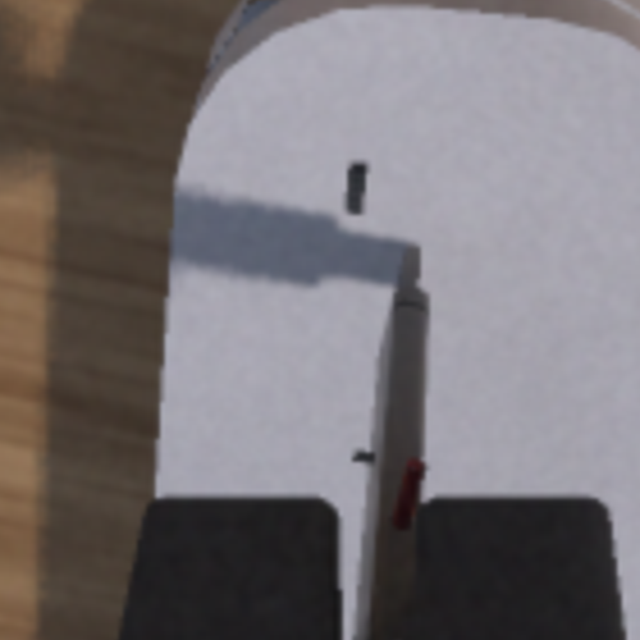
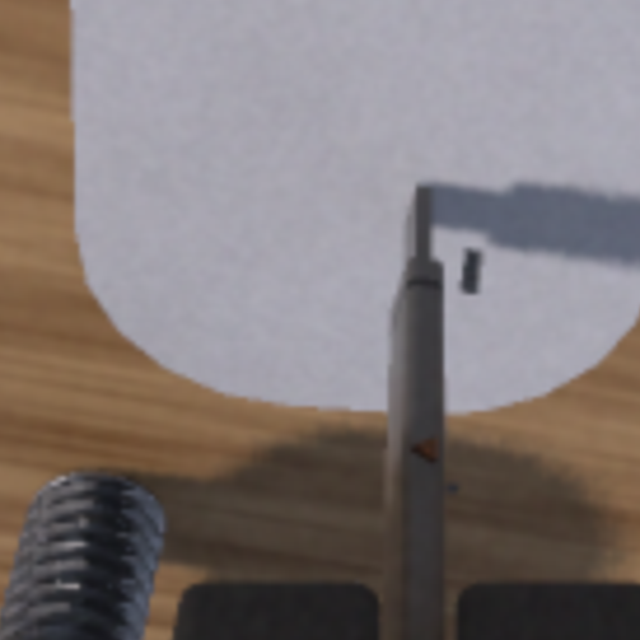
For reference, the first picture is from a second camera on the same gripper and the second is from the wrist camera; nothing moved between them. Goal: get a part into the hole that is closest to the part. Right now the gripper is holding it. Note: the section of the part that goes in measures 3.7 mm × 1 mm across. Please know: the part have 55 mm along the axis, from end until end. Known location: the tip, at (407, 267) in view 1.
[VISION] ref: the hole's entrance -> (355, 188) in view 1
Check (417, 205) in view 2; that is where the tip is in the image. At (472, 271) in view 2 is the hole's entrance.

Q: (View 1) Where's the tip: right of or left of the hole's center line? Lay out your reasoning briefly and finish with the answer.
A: Tip at (407, 267), hole at (355, 188)
Gap along the axis ≈ 0.2 mm
Pushed straight in, it lands at (407, 265)
Its miss has a component of 56.7 px right
Scale that way ≈ 14.46 px/mm
Offset = 56.7 / 14.46 = 3.9 mm
Answer: right

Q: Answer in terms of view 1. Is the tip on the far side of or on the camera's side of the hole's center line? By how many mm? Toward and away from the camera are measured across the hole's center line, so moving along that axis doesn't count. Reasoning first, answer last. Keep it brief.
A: View 1: tip at (407, 267), hole at (355, 188)
View 2: tip at (417, 205), hole at (472, 271)
Let g be the gap along the axis, d the offset away from view 1's camera, and s the offset to the right in view 1
s ≈ 3.9 mm
In view 1 it looks 5.0 mm out along the axis: 0.52 g + 0.85 d - 0.03 s = 5.0
In view 2 it looks -4.2 mm out along the axis: 0.69 g - 0.72 d - 0.05 s = -4.2
Solving: g = 0.3 mm, d = 5.8 mm
Answer: far side, 5.8 mm

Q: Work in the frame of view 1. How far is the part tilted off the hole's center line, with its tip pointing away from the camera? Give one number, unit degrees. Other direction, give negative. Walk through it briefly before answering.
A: If it were straight, the part would be seen about 34° from end-on
It's seen about 31° from end-on
Its tail end leans 34 - 31 = 3° towards the camera, so its tip points away from the camera
Answer: 3

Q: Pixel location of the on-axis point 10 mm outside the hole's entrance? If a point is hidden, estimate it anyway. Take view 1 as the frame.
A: (347, 274)

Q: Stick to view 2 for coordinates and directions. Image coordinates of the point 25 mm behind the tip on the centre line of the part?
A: (414, 552)

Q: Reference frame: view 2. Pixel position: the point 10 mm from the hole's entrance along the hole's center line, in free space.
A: (473, 387)

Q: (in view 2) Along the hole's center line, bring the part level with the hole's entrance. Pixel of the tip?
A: (417, 202)

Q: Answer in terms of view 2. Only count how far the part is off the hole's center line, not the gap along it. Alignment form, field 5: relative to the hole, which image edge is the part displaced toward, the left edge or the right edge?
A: Left edge

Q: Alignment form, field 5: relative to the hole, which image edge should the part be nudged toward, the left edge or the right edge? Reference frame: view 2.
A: Right edge
